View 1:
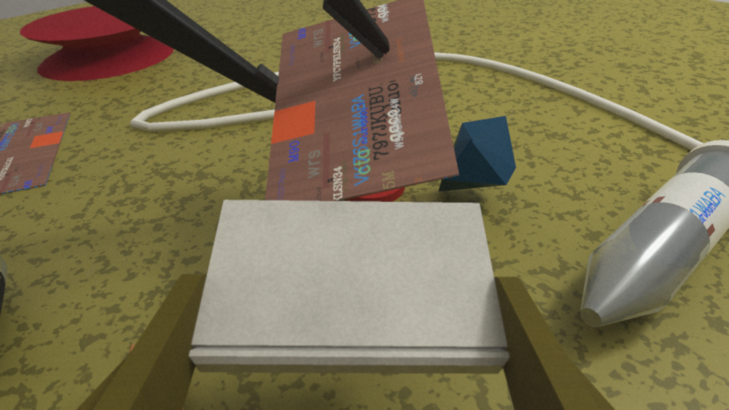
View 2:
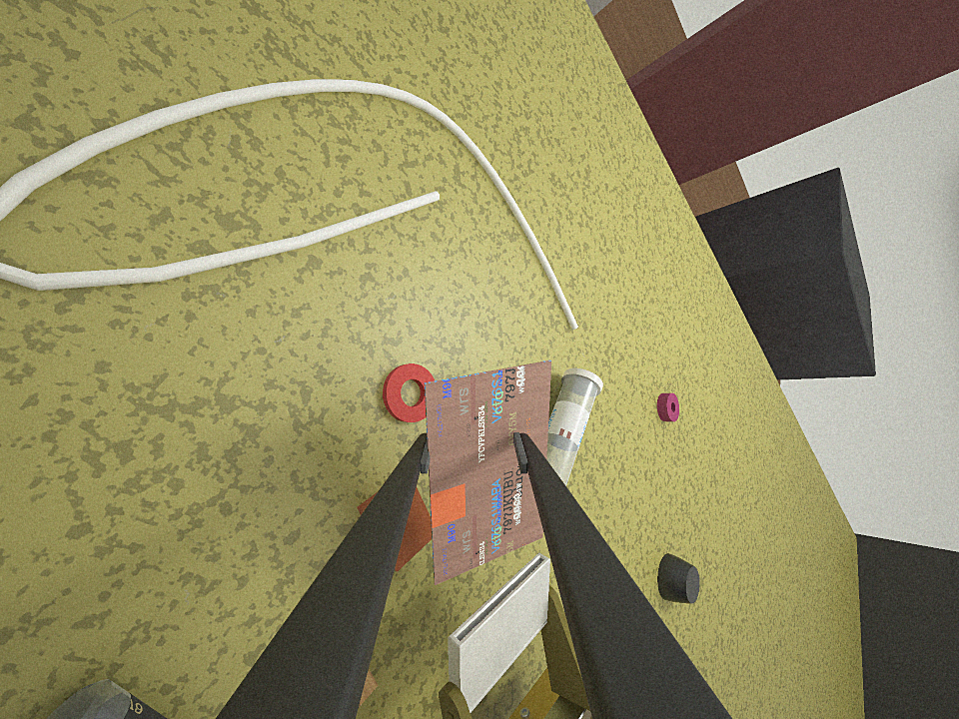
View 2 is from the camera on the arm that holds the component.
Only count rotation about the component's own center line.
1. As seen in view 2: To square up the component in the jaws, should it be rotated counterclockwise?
no

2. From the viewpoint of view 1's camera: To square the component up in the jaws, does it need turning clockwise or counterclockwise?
counterclockwise

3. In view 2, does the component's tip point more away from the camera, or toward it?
away
